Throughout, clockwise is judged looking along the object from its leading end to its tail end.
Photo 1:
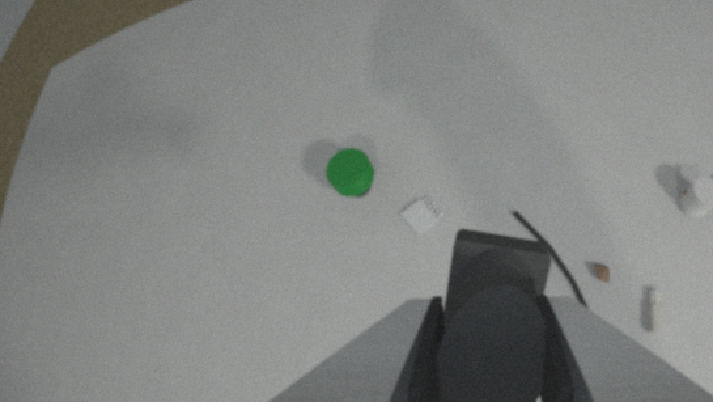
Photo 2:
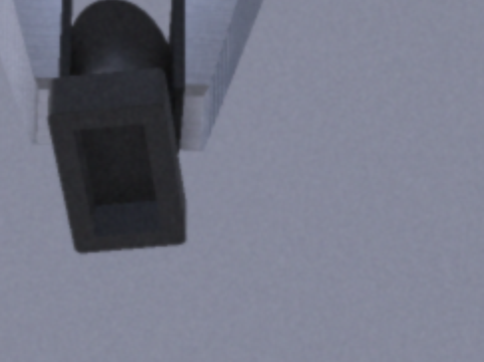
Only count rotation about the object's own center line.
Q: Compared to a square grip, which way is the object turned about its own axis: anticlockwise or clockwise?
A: Anticlockwise
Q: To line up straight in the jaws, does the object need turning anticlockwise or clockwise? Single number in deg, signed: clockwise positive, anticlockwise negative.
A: 11
